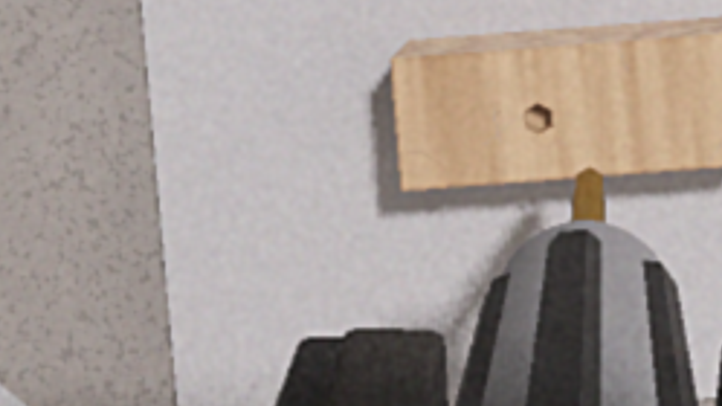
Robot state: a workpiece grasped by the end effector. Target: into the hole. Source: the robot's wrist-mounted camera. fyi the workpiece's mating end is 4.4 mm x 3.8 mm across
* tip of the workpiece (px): (589, 181)
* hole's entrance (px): (538, 118)
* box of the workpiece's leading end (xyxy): [575, 166, 603, 196]
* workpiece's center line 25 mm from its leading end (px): (587, 227)
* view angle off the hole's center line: 11°
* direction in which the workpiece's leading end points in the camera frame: [0.00, -0.05, 1.00]

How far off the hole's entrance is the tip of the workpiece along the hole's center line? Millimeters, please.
Can't tell exactly from nearly end-on: about 4 to 26 mm. A look from the side would settle it.
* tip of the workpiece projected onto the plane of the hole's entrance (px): (589, 167)

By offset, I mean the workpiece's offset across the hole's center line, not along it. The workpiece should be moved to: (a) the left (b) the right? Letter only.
a

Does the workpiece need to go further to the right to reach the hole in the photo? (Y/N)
N

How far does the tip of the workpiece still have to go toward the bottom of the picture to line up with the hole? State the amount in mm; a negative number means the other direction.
-7.3
